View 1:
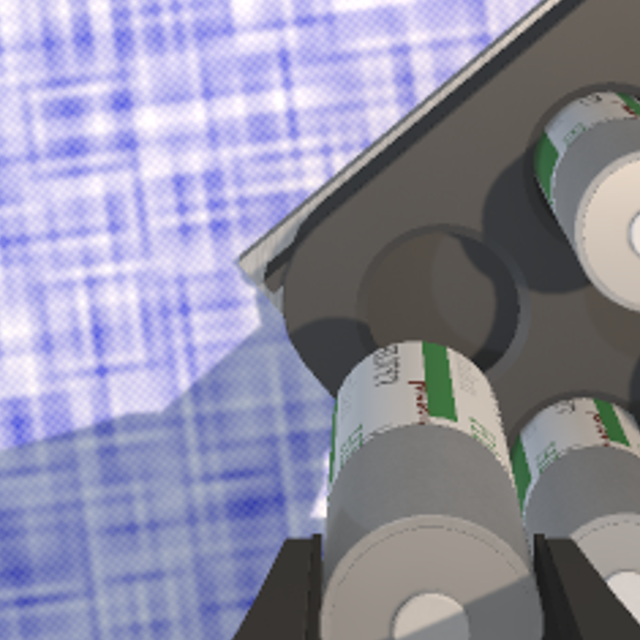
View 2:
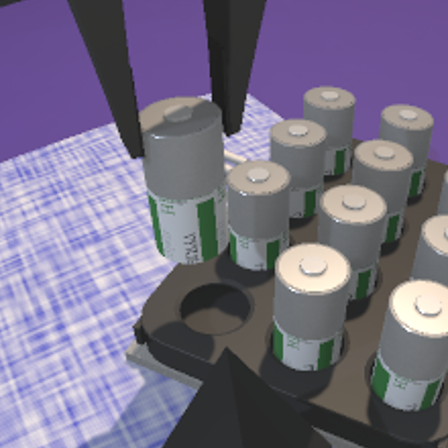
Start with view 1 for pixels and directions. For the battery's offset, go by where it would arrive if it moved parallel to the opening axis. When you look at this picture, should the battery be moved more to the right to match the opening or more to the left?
right
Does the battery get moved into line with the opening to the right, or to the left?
right
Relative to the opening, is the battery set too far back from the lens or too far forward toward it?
Too far back from the lens, 1.9 mm.
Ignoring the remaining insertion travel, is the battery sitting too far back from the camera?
Yes.
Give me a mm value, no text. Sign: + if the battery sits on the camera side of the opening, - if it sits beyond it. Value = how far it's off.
-1.9
